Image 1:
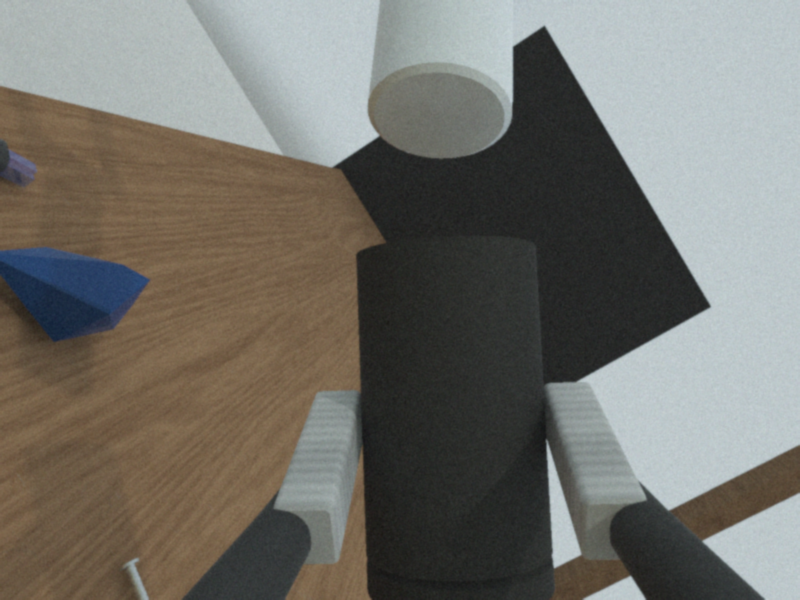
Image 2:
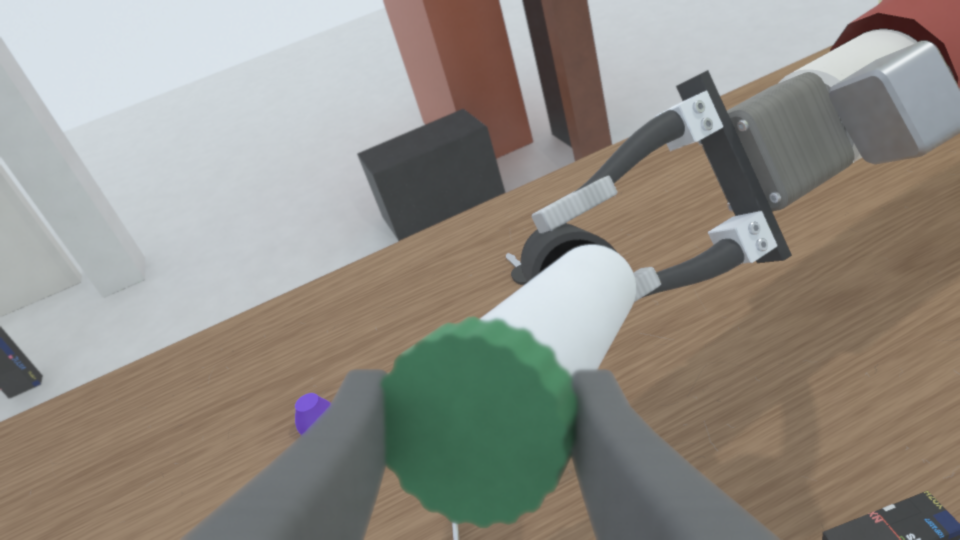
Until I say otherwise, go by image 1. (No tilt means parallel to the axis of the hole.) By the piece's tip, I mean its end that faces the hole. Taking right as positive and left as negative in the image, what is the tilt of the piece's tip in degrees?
-5°
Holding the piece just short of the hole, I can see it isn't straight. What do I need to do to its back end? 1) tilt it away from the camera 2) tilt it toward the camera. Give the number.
2
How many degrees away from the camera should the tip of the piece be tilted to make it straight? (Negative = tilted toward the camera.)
19°
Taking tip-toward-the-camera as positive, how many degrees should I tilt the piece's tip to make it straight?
-19 degrees
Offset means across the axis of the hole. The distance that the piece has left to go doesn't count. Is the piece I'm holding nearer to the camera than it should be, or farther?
It's nearer than it should be.
